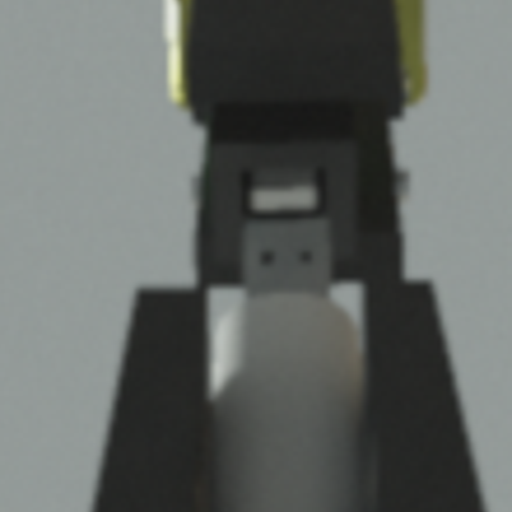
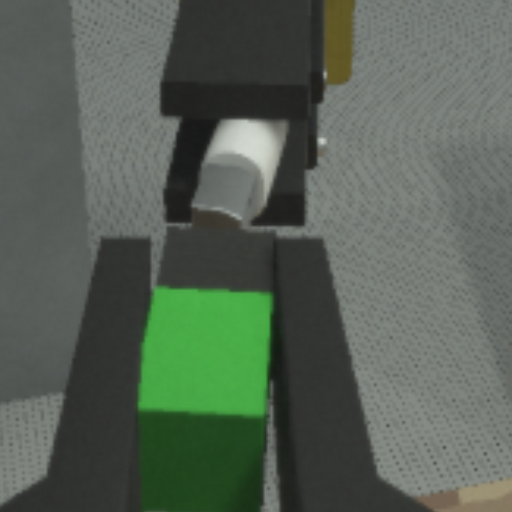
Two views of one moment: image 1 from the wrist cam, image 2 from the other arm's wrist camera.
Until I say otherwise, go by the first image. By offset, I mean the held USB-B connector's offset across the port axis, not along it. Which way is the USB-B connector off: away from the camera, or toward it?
toward
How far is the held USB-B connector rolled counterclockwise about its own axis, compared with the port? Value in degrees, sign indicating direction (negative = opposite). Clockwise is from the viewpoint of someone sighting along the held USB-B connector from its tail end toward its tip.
-1
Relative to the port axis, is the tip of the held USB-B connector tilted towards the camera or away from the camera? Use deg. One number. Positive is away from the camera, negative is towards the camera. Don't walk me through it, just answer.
-7
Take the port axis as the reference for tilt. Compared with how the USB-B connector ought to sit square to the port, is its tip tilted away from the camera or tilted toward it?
Toward it
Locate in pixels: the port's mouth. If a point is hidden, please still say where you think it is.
[283, 203]
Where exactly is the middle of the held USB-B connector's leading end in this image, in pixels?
[287, 247]
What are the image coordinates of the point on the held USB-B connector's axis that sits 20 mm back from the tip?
[287, 396]
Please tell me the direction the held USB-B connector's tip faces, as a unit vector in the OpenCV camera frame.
[-0.03, -0.50, 0.86]
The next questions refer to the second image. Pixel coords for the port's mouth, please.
[221, 276]
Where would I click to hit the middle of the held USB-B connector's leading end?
[216, 232]
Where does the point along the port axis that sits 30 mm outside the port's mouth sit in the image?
[236, 160]
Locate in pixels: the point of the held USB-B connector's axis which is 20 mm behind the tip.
[242, 160]
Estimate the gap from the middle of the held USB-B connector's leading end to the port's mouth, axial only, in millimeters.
10.7
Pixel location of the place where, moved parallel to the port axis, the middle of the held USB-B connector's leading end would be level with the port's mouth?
[209, 278]
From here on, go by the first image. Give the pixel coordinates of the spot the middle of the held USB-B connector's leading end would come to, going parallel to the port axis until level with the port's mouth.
[287, 190]
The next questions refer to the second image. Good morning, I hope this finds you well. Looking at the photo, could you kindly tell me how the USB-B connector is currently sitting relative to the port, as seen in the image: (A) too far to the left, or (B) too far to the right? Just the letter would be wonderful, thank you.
A
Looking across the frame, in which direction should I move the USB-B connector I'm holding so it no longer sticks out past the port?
To the right.
